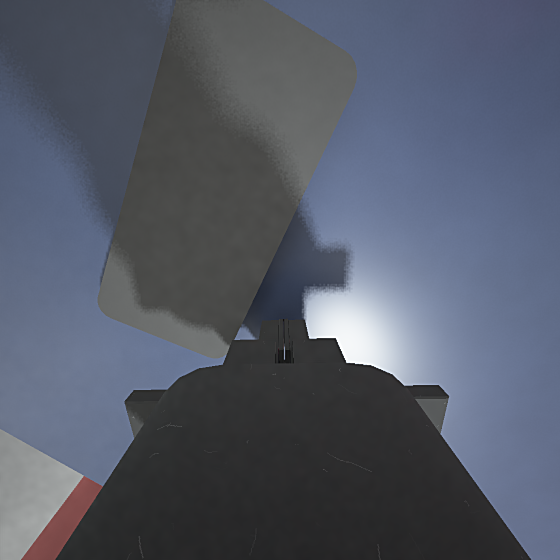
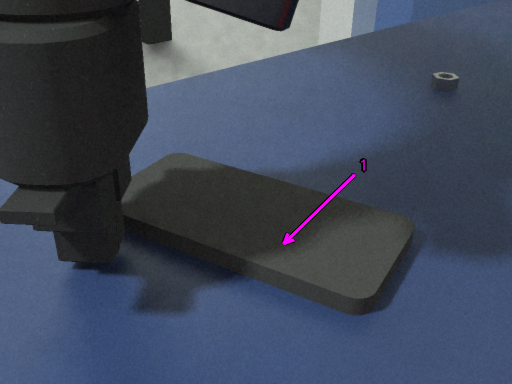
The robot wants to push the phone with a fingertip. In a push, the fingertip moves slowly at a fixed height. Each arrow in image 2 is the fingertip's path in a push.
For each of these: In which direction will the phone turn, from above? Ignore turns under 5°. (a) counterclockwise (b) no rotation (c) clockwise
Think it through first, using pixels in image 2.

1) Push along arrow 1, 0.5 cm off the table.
Center of mass: [251, 218]
Path: [353, 175] to [284, 242]
Looking along the push, its line passes 2.5 cm left of the center of mass.
Pushing on the left turns it clockwise.
Answer: c
